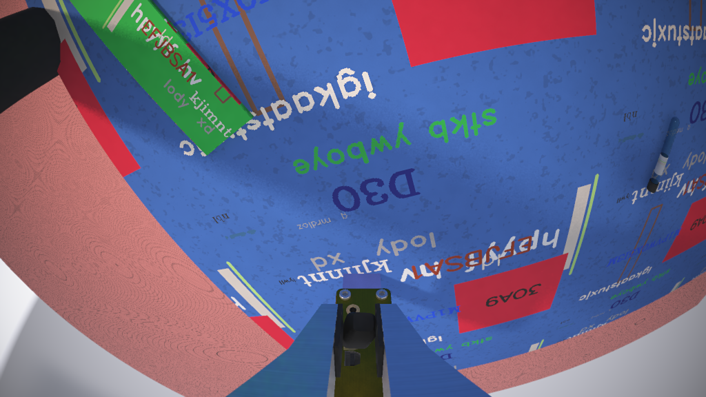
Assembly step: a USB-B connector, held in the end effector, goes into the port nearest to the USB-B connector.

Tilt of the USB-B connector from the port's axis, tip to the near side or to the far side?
Far side
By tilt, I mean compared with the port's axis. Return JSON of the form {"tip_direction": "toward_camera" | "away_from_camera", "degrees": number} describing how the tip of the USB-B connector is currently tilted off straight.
{"tip_direction": "away_from_camera", "degrees": 11}
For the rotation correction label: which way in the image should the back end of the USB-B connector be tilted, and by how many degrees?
Left, 8°
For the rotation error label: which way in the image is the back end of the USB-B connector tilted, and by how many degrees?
Right, 8°
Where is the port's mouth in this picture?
[352, 358]
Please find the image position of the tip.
[351, 342]
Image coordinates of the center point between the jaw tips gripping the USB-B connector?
[358, 318]
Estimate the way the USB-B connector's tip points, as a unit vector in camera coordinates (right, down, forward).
[-0.13, 0.63, 0.76]
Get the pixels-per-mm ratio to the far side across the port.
1.7
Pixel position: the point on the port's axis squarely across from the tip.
[351, 342]
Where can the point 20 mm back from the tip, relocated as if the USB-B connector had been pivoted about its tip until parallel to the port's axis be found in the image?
[350, 322]
